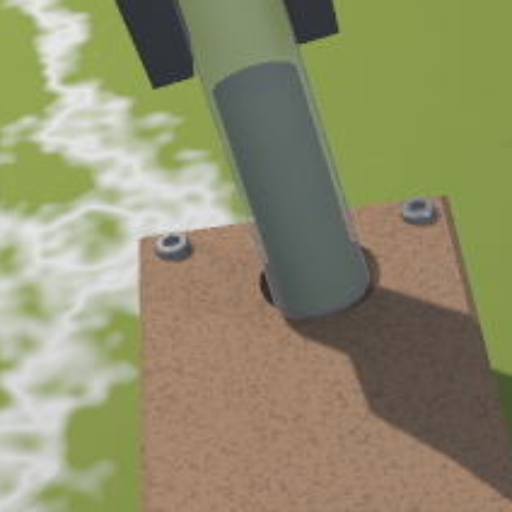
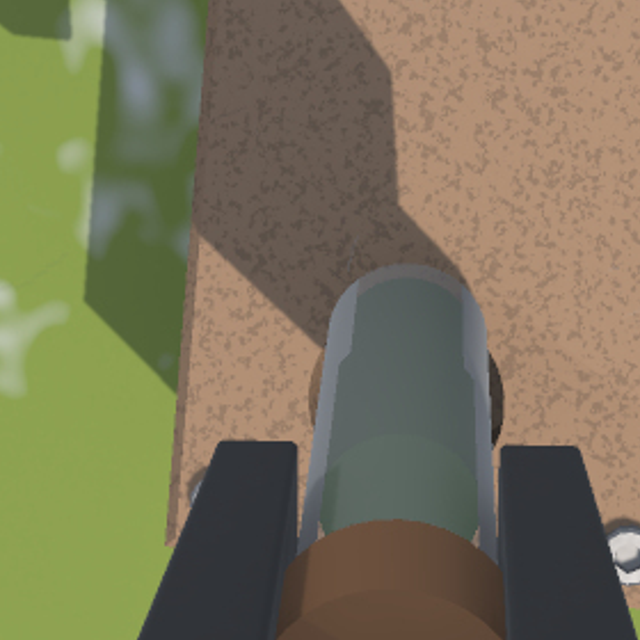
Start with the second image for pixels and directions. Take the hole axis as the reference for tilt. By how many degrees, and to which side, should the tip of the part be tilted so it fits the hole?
8° to the right
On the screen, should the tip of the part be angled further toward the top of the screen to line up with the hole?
No
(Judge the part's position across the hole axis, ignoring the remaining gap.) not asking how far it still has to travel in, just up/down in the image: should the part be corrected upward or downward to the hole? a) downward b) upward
a
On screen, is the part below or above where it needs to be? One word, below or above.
above
